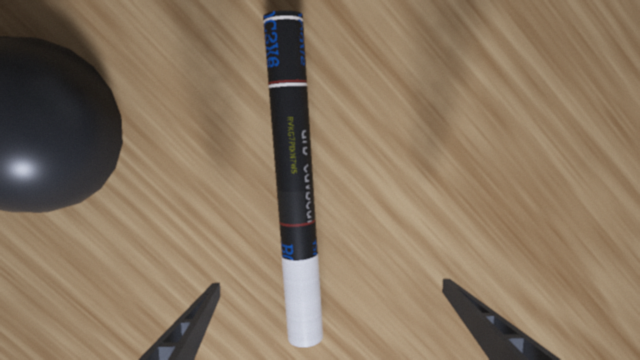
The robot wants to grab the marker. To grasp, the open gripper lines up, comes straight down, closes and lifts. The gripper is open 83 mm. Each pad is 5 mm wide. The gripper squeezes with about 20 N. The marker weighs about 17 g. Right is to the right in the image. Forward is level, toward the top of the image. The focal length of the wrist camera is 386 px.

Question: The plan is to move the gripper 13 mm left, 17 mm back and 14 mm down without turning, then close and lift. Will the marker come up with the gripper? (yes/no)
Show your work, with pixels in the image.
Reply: Open fingertips: (197, 312) and (398, 308)
Their height above the table: 22 mm
Way in: clear.
Between the pads: nothing. They close 6 mm short of it.
Answer: no

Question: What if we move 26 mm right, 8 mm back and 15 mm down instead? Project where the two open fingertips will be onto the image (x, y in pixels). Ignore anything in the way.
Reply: (291, 290) and (489, 287)

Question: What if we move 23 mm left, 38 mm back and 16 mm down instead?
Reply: (176, 358) and (371, 353)

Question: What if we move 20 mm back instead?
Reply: (223, 339) and (440, 334)

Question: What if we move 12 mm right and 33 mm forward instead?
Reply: (250, 203) and (479, 201)

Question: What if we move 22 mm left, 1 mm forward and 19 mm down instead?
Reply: (177, 266) and (376, 263)

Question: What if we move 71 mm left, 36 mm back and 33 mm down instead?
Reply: (83, 334) and (264, 330)
